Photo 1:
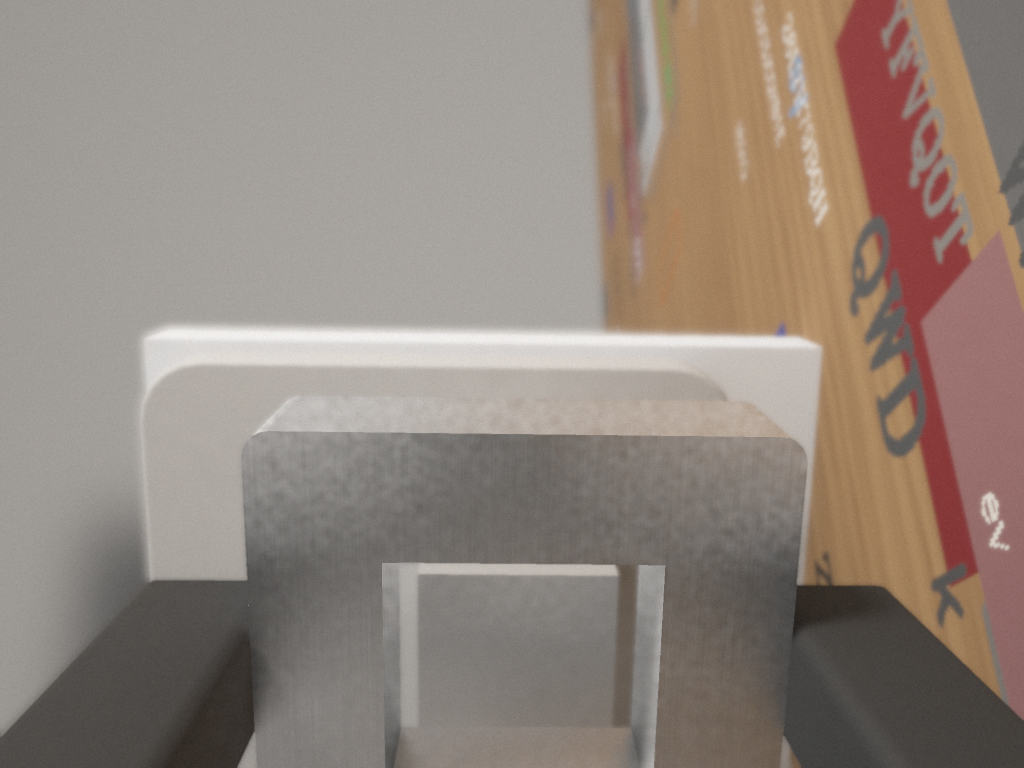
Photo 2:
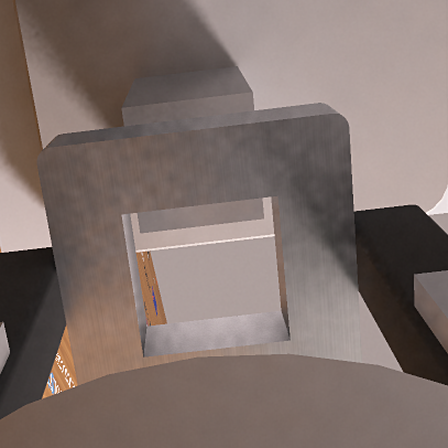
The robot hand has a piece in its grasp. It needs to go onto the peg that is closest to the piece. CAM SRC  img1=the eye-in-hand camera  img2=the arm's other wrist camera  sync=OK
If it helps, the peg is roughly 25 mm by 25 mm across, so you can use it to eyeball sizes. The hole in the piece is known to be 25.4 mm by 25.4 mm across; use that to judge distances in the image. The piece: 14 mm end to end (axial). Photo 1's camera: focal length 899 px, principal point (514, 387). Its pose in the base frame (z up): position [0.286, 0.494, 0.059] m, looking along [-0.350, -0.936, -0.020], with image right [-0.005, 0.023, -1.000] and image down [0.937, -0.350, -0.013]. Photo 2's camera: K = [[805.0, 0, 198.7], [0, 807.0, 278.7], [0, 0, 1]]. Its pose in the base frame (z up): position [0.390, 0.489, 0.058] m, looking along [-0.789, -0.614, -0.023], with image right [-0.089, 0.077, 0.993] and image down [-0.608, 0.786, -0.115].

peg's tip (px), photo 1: (516, 667)
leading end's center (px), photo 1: (518, 621)
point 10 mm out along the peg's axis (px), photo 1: (518, 710)
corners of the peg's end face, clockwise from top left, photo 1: (417, 573), (618, 575), (611, 757), (418, 756)
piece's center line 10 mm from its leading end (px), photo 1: (520, 670)
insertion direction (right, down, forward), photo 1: [-0.02, -0.19, 0.98]
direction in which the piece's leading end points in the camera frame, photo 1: [-0.02, -0.22, 0.98]
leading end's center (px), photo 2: (206, 254)
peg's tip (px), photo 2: (194, 164)
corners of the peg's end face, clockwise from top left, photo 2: (121, 107), (252, 91), (264, 218), (140, 233)
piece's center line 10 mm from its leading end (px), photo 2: (207, 271)
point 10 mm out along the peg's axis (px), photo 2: (195, 177)
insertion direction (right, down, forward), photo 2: [-0.02, -0.35, 0.94]
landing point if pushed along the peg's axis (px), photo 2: (204, 230)
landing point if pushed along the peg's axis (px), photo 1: (515, 568)
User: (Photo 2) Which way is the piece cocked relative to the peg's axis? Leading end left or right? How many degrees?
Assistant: 0°
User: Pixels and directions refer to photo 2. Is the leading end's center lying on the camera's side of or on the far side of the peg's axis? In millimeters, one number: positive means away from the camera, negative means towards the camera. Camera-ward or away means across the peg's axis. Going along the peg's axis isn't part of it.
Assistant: 13
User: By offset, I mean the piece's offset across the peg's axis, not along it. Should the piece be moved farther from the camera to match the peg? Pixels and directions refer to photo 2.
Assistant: No
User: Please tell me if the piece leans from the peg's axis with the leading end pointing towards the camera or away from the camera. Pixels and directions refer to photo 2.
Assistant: away
